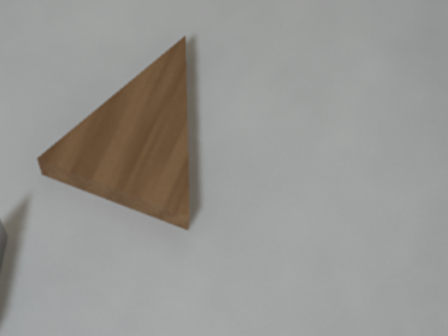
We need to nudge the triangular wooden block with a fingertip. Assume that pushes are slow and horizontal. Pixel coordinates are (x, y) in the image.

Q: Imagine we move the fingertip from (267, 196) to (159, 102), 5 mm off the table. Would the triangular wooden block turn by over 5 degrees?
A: Yes.
